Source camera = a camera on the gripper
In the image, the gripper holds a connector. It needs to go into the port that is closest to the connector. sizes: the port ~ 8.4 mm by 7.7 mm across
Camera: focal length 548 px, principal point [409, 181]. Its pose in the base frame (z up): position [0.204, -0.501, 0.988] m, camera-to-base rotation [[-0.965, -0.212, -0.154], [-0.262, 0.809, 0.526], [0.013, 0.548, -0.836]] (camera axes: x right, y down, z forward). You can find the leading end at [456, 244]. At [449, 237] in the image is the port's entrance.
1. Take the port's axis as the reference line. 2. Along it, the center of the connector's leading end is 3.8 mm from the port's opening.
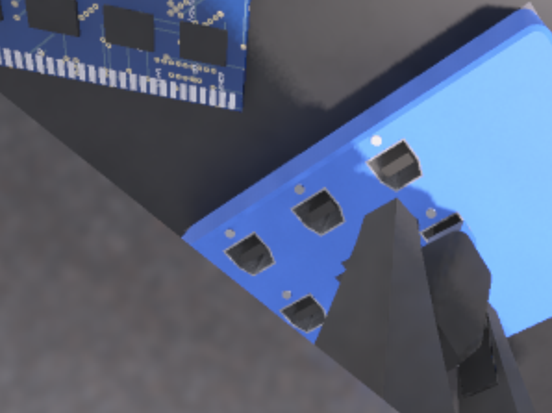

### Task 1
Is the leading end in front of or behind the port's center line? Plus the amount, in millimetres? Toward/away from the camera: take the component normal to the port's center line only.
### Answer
1 mm in front
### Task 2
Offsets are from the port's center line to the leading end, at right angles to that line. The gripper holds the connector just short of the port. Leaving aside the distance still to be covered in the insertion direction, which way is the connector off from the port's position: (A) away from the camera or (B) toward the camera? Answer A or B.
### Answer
B
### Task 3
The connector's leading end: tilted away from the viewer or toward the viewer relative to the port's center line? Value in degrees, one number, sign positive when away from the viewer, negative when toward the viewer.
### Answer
11
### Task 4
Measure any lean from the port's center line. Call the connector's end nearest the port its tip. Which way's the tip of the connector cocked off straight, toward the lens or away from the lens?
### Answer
Away
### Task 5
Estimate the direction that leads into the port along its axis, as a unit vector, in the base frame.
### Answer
[-0.12, 0.10, -0.99]
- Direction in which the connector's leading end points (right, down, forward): [0.21, -0.25, 0.95]
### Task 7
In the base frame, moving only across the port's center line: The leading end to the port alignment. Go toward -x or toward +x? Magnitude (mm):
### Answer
1 mm +x
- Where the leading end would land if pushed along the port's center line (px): [456, 234]
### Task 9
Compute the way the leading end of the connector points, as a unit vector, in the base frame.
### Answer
[-0.30, 0.24, -0.92]
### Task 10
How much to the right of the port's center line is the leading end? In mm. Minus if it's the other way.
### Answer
1
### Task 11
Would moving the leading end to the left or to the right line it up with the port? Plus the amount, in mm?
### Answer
1 mm left
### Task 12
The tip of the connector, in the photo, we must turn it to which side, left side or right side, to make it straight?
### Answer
left
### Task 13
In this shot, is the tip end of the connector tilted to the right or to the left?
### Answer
It's tilted to the right.
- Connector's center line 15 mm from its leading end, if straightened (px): [456, 291]
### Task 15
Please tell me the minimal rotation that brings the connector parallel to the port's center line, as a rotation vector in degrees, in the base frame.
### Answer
[-9, -10, 0]
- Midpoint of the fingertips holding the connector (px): [435, 263]
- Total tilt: 13 degrees
